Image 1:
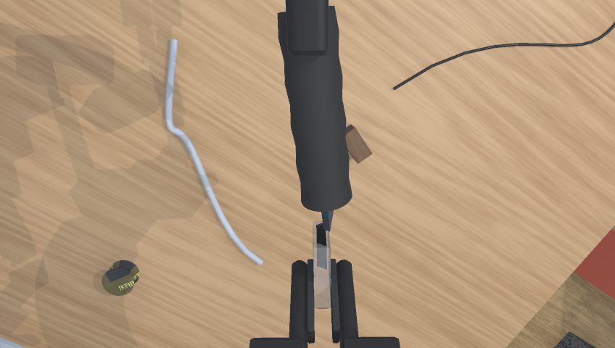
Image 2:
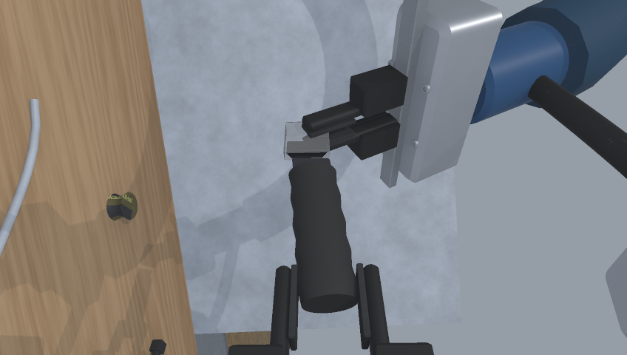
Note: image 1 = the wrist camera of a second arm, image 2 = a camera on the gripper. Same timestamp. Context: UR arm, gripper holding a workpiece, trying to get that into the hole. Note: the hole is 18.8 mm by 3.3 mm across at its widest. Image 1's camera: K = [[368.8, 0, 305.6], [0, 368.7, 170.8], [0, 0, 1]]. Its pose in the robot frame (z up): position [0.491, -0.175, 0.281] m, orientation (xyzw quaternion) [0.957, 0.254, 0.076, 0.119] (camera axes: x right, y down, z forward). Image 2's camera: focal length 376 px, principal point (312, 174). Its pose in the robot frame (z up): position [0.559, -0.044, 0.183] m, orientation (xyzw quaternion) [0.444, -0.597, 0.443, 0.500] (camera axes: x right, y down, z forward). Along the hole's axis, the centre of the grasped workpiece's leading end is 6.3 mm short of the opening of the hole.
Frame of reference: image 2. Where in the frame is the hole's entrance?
(306, 155)
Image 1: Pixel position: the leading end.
(329, 219)
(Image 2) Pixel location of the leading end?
(310, 160)
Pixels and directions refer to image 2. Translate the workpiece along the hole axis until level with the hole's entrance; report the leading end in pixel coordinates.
(310, 150)
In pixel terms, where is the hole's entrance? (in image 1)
(321, 233)
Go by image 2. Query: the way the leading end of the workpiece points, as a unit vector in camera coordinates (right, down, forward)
[-0.10, -0.75, 0.65]
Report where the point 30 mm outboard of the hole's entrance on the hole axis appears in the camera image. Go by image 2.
(306, 204)
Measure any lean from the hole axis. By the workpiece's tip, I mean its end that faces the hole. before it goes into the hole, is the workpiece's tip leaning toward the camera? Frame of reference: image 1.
no
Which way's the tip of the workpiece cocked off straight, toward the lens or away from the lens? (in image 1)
Away
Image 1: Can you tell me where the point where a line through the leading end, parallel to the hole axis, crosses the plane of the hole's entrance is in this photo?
(329, 235)
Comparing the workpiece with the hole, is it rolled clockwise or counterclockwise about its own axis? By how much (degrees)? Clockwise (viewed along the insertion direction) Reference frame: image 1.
Clockwise, 8°
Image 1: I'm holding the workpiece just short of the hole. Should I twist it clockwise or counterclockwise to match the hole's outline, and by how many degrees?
Counterclockwise, 8 degrees.
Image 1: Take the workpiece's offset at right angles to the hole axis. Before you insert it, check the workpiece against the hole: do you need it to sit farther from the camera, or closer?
Farther
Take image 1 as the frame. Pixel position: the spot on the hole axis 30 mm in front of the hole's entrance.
(319, 150)
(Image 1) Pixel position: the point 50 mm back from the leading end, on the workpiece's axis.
(312, 68)
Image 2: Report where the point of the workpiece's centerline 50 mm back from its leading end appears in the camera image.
(324, 261)
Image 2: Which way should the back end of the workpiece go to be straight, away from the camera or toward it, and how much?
Toward the camera, 5 degrees.
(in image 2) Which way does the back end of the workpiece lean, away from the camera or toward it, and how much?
Away from the camera, 5 degrees.
